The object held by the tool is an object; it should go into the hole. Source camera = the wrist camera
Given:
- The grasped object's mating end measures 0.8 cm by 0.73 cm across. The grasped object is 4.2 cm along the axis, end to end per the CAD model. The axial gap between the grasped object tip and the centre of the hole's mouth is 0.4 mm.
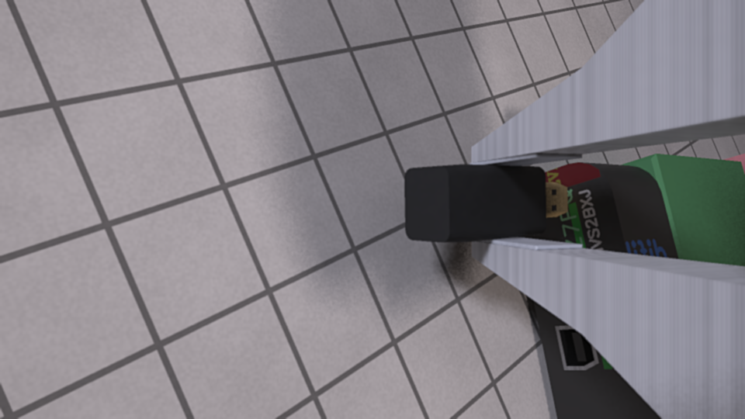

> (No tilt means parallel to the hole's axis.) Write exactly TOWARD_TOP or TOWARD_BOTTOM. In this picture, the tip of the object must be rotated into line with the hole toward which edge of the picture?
TOWARD_BOTTOM
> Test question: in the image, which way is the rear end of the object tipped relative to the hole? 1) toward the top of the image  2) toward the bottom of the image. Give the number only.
2
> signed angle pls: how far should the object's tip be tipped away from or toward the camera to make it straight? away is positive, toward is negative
-3.1°
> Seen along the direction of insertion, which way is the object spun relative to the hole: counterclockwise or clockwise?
It's spun clockwise.
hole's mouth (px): (577, 347)
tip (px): (553, 199)
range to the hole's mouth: 13.4 cm
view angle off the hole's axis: 36.2°
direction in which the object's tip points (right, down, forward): [0.78, -0.03, 0.62]
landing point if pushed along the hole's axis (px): (555, 199)
